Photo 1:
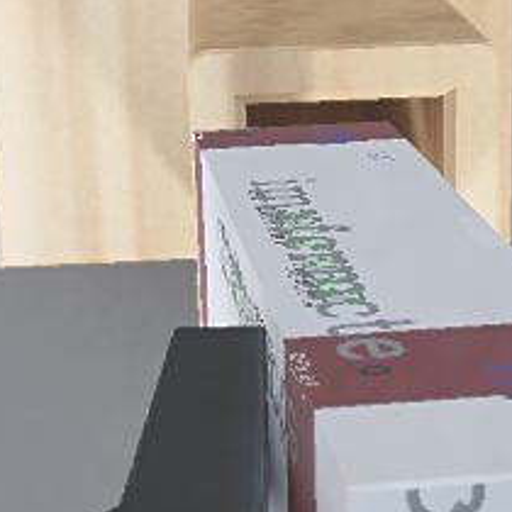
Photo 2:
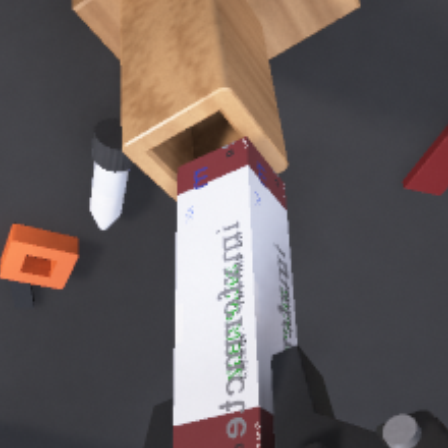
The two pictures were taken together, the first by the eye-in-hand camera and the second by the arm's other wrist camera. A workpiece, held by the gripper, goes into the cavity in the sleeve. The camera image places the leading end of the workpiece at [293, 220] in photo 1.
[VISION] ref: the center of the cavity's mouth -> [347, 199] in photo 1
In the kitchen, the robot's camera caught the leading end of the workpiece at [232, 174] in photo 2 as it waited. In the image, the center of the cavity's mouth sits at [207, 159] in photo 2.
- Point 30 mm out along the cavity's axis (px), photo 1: [382, 295]
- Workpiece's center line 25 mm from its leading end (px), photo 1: [340, 305]
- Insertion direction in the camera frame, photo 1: [-0.06, -0.34, 0.94]
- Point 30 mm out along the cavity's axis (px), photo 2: [219, 269]
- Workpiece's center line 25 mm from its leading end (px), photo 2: [235, 274]
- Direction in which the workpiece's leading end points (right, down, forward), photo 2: [-0.03, -0.90, 0.44]
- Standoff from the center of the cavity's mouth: 8 mm
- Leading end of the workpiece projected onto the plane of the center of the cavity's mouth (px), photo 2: [228, 148]
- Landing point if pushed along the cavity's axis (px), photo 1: [288, 199]

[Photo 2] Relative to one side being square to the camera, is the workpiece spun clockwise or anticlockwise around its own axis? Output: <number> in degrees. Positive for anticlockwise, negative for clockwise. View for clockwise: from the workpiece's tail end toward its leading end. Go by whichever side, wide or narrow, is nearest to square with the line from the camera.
29.9

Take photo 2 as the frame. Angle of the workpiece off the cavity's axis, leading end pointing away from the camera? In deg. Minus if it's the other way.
-2.3

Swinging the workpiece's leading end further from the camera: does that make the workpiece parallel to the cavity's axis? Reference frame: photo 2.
Yes

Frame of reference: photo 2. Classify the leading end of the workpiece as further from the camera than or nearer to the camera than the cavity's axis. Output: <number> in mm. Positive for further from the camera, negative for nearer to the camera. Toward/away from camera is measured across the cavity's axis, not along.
-2

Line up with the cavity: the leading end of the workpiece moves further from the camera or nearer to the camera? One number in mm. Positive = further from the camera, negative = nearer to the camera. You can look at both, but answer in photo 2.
2
